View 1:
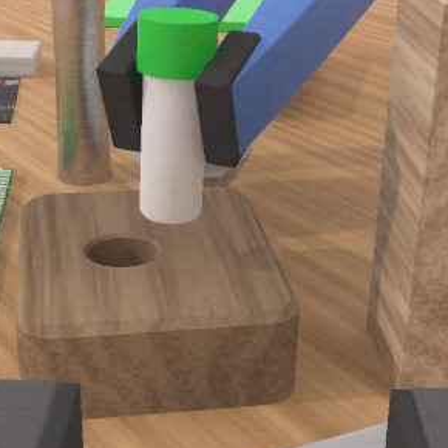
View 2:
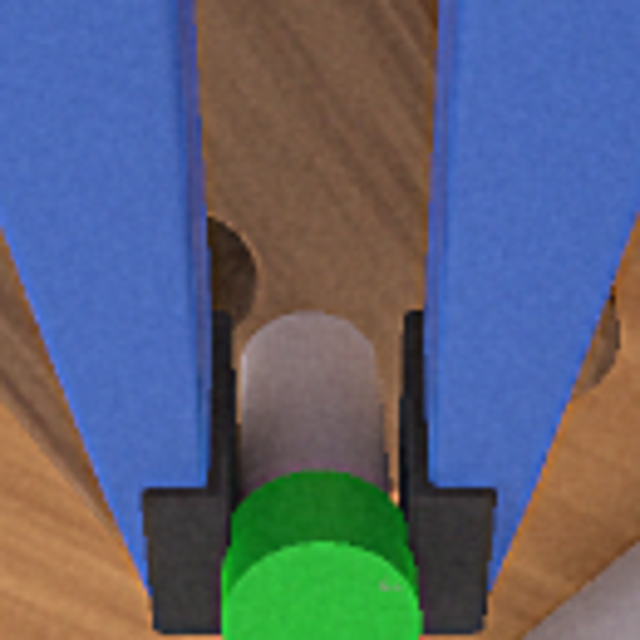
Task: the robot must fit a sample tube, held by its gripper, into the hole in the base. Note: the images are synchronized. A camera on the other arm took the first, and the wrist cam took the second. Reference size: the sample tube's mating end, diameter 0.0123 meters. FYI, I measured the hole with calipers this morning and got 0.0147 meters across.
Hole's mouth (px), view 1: [122, 249]
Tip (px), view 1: [170, 212]
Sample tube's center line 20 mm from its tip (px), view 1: [174, 116]
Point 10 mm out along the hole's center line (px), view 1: [121, 205]
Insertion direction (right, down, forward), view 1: [-0.02, 0.90, 0.43]
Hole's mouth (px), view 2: [176, 285]
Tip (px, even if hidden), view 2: [308, 369]
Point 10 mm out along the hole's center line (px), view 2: [171, 341]
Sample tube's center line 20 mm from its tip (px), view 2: [314, 489]
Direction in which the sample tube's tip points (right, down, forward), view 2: [-0.03, -0.53, 0.85]
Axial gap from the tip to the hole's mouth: 11 mm
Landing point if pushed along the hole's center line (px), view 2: [308, 303]
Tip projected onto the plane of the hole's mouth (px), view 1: [170, 264]
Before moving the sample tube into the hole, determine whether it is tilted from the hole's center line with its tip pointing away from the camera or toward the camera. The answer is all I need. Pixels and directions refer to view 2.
Away
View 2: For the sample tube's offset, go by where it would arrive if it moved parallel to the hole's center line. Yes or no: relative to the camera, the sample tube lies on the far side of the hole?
Yes
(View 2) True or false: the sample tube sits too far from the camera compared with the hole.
True
